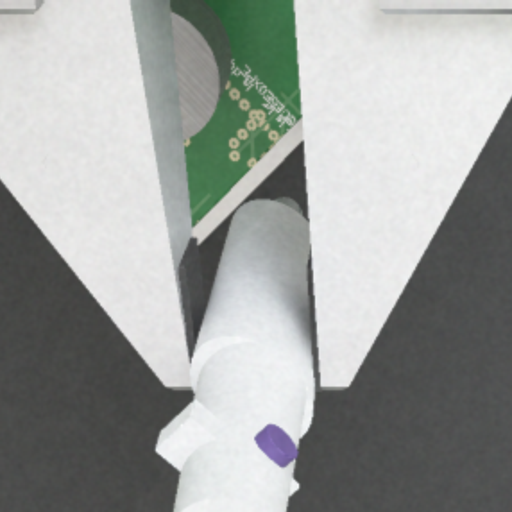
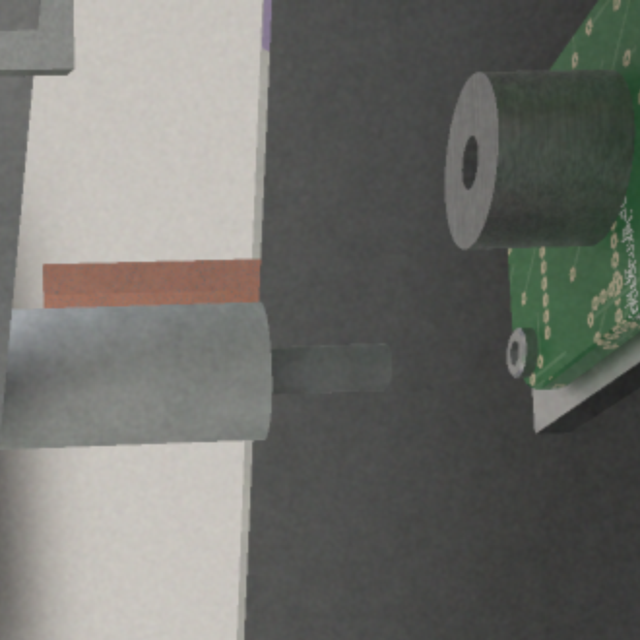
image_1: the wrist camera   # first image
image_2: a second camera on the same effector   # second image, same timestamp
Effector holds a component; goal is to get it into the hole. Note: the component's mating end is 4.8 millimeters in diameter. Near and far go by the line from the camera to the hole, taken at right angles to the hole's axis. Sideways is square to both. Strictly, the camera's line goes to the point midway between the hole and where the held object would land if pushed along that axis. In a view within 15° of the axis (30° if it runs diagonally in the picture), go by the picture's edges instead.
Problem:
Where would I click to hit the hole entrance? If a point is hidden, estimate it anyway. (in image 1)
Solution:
(156, 77)
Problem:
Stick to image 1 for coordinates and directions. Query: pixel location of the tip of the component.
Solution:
(285, 213)
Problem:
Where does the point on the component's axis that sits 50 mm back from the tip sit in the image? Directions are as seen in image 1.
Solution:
(256, 371)
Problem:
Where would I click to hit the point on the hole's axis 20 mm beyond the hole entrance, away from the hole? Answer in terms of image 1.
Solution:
(129, 117)
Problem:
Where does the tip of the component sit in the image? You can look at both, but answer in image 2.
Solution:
(385, 367)
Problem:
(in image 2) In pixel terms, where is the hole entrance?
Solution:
(470, 162)
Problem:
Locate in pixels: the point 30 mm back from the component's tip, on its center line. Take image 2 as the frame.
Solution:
(104, 376)
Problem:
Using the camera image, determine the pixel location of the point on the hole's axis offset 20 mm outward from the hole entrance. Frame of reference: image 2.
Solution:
(290, 166)
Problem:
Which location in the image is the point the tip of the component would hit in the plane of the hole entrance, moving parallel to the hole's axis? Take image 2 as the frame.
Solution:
(492, 363)
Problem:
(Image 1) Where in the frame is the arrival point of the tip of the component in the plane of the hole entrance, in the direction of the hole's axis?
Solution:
(291, 187)
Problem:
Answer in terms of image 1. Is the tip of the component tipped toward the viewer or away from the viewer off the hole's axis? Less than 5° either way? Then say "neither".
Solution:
neither
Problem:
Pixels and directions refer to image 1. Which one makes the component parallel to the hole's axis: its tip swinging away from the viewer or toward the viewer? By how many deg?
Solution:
toward, 1°
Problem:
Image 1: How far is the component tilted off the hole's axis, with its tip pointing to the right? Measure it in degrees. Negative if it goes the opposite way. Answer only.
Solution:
-1
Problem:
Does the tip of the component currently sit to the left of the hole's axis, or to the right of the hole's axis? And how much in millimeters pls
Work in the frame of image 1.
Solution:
right, 23.3 mm
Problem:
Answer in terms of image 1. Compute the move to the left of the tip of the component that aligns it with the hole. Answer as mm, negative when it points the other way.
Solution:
23.3
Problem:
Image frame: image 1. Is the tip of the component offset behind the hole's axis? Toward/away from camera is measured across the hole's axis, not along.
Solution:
yes
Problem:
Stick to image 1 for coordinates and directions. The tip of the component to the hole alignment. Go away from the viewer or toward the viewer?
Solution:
toward
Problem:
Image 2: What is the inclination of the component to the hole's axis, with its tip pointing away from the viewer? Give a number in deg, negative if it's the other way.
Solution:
1
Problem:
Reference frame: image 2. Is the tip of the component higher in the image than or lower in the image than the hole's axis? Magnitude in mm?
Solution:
lower, 20.7 mm
